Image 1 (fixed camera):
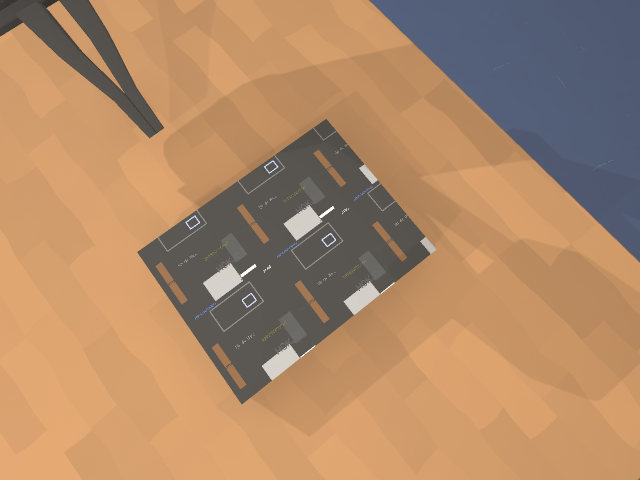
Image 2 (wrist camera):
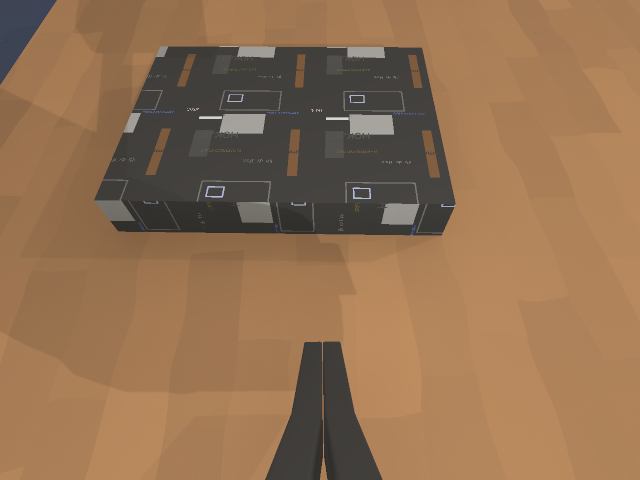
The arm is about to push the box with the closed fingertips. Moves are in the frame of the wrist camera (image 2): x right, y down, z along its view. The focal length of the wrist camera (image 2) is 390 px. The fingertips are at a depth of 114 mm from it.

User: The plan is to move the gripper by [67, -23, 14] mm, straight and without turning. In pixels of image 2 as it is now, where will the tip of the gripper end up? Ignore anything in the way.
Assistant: [524, 279]

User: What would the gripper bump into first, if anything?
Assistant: Nothing

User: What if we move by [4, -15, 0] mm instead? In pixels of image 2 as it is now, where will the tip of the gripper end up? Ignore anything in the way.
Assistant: [336, 310]

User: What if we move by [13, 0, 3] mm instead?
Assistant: [365, 361]

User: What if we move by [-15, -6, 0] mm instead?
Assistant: [271, 343]
